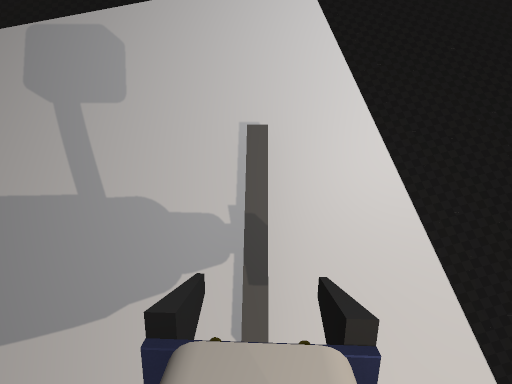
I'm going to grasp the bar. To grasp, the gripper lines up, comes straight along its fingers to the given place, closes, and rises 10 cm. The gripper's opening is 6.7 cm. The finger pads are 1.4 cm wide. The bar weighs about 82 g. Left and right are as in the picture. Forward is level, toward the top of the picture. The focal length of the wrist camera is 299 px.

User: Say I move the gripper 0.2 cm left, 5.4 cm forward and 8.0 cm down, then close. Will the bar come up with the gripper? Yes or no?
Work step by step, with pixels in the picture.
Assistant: Open fingertips: (221, 228) and (295, 229)
Their height above the table: 0.7 cm
Way in: clear.
The fingers overlap it by 2.4 cm from their tips.
Width at the pads: 2.0 cm
Once gripped, the pads press on it head-on.
Weight: about 82 g
Center of mass: (256, 226)
The pads can hold that.
Answer: Yes
